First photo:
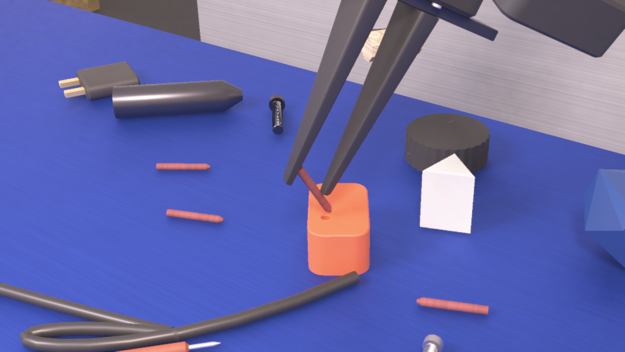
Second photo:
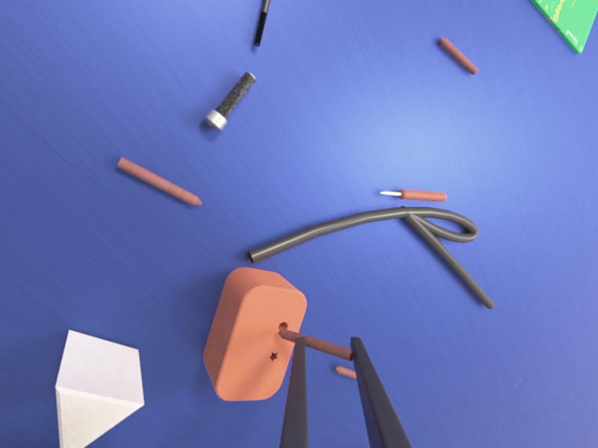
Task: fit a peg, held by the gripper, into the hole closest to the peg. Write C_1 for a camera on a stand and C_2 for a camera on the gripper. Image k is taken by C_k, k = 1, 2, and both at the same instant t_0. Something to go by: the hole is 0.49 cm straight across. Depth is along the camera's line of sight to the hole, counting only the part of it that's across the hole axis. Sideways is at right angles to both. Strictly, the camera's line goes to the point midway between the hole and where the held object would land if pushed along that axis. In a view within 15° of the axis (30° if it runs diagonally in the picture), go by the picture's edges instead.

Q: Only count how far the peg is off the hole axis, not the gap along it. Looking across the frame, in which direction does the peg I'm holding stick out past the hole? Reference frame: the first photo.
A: To the right.
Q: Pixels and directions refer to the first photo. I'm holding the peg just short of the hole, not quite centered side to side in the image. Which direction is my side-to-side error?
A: Rightward.
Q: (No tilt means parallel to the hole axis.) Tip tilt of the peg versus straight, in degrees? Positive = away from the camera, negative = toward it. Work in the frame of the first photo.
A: +13°
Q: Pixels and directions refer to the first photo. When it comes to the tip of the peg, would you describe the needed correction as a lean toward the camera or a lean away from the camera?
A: Toward
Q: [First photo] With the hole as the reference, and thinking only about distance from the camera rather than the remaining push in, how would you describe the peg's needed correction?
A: Closer to the camera
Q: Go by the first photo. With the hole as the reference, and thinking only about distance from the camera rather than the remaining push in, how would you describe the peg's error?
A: Further from the camera than the target
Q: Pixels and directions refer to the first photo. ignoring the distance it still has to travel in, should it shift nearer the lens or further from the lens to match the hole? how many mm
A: nearer the lens, 1.4 mm
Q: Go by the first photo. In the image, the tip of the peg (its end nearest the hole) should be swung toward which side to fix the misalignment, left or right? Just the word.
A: left
